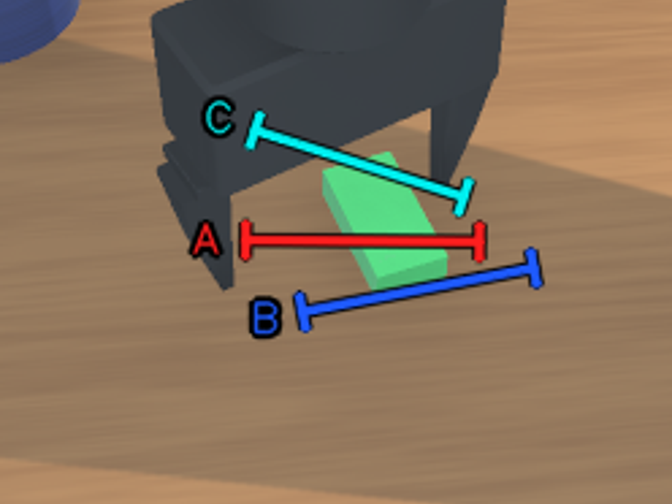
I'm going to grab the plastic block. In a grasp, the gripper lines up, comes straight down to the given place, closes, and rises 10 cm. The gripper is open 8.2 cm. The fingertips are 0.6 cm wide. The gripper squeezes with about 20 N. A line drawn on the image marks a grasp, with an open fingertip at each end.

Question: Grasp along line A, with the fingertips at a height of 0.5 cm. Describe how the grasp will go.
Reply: It's held firmly, and lifts cleanly.
